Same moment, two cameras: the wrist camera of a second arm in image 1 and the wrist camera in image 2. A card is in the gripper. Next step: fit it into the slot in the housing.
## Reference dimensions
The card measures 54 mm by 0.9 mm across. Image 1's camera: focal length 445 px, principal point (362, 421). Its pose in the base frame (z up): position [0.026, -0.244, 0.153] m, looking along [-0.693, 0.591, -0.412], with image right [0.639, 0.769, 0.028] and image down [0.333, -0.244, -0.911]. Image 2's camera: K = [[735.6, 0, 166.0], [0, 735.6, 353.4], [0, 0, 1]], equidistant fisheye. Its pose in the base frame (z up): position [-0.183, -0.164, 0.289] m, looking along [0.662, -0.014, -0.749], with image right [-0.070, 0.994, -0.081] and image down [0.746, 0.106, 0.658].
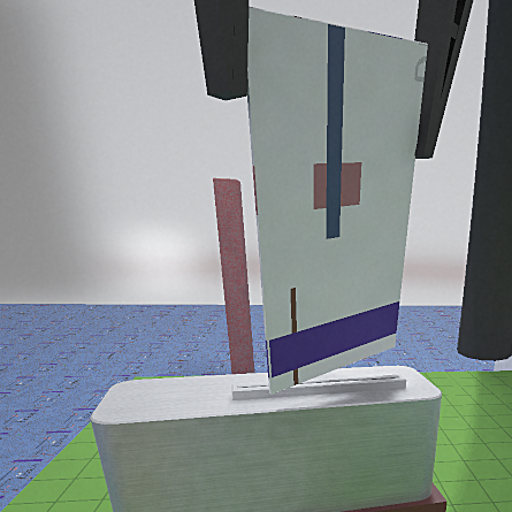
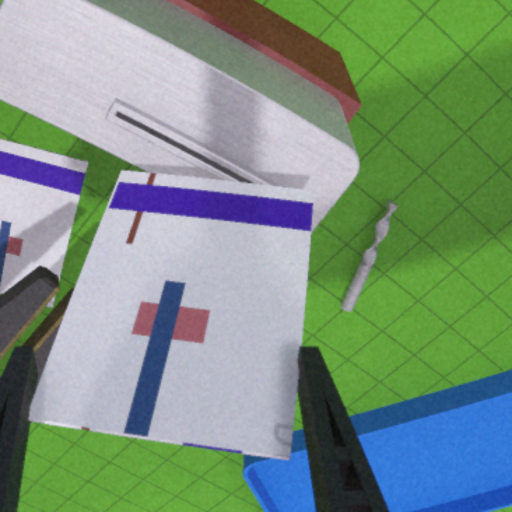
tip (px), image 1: (338, 368)
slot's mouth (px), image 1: (322, 381)
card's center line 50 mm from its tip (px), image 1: (343, 204)
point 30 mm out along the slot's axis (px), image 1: (321, 290)
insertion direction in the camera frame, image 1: [-0.03, 0.91, 0.41]
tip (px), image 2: (216, 180)
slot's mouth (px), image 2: (203, 159)
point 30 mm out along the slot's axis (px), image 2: (198, 212)
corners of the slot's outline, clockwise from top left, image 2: (119, 113), (284, 201), (281, 205), (117, 117)
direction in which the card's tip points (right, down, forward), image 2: [0.19, -0.76, 0.63]
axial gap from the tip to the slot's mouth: 5 mm
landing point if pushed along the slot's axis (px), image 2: (217, 172)
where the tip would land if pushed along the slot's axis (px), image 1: (338, 382)
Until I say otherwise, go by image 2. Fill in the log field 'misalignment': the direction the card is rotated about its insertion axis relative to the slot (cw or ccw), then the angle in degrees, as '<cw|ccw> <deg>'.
ccw 28
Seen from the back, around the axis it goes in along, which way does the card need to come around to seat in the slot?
Clockwise
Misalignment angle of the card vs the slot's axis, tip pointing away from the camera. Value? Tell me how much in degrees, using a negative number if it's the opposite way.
-9
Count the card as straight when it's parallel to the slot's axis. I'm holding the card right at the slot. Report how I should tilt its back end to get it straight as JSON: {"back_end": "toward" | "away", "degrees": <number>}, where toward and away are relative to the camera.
{"back_end": "toward", "degrees": 9}
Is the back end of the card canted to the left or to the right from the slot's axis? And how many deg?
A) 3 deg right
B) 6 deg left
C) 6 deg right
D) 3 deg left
B
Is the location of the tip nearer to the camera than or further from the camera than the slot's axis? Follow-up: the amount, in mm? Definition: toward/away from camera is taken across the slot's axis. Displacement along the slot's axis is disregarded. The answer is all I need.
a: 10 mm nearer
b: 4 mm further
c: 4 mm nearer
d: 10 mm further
b
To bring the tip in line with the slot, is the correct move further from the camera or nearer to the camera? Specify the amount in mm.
nearer, 4 mm
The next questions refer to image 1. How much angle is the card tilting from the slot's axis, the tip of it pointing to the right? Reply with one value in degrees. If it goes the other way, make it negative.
-1
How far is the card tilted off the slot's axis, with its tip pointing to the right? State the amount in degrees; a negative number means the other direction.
-1
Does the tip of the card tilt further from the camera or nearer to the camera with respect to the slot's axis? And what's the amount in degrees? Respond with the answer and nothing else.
further, 11 deg
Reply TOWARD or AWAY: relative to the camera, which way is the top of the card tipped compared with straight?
TOWARD
